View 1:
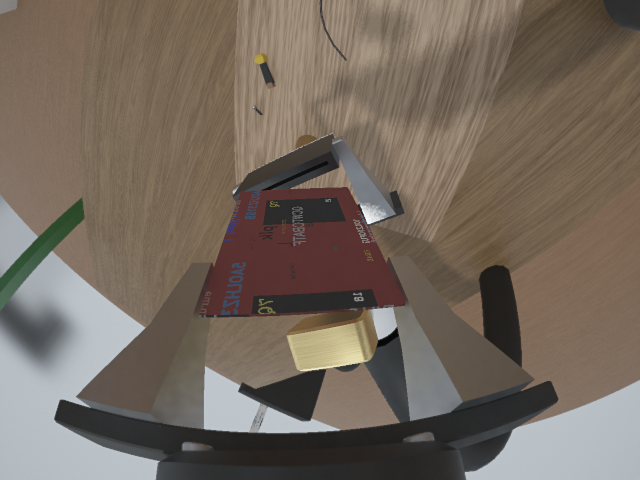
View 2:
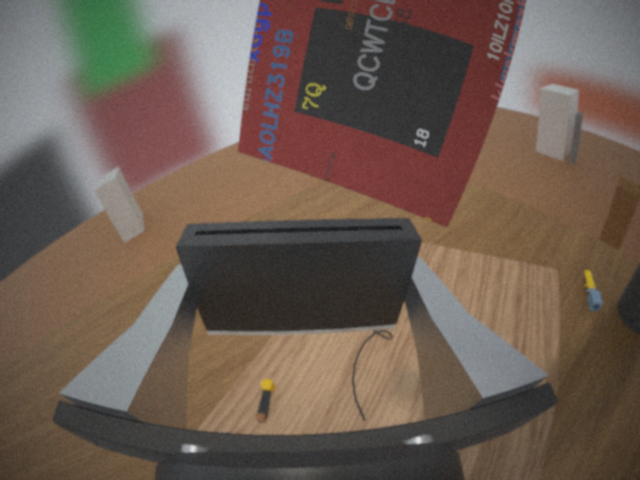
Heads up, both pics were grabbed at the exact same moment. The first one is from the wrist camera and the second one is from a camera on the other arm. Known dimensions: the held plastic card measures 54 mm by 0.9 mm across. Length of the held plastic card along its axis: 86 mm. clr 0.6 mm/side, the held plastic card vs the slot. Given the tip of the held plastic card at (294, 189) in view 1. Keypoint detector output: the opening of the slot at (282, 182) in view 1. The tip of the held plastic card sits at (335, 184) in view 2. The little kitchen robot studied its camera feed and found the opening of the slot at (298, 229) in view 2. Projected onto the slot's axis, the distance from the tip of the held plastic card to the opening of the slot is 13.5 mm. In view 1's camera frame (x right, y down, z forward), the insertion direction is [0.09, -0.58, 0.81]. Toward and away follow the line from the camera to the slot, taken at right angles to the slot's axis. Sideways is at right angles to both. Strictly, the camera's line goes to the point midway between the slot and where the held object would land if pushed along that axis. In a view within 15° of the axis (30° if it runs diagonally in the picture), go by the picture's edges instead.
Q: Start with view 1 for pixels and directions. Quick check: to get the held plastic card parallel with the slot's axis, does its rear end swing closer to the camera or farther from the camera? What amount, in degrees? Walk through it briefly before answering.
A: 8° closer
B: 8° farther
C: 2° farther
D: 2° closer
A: Tip at (294, 189)
50 mm back along its center line: (297, 240)
If it were straight, that would be at (275, 250)
The difference has a component of 15.4 px closer to the camera
At about 2.23 px/mm, that's 15.4 / 2.23 = 6.9 mm
Its rear end leans asin(6.9 / 50) = 8° that way, so its tip points farther from the camera
Answer: B
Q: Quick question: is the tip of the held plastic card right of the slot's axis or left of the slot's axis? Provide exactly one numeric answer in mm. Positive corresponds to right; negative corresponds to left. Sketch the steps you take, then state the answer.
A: Tip at (294, 189), slot at (282, 182)
Gap along the axis ≈ 13.5 mm
Pushed straight in, it lands at (297, 178)
Its miss has a component of 13.2 px right
Scale that way ≈ 1.83 px/mm
Offset = 13.2 / 1.83 = 7.2 mm
Answer: 7.2
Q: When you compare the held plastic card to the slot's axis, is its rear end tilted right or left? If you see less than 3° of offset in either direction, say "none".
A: right
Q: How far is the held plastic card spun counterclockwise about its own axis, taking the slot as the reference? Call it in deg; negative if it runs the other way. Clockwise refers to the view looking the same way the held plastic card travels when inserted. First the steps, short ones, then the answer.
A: Across its tip, its midline runs from (243, 192) to (344, 187)
Matched to the slot, that would run from (251, 212) to (340, 166)
So it's rolled about 26° clockwise
Answer: -26
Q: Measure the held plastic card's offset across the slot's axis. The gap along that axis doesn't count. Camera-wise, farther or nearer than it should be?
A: Nearer
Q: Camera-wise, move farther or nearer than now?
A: Farther
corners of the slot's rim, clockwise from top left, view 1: (241, 199), (326, 160), (328, 164), (243, 202)
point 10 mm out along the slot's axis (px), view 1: (279, 190)
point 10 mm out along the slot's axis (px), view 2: (297, 194)
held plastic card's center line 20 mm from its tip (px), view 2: (357, 98)
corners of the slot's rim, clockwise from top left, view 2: (196, 230), (399, 225), (402, 229), (194, 235)
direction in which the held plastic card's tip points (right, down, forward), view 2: [-0.19, 0.80, 0.57]
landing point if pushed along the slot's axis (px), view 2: (333, 232)
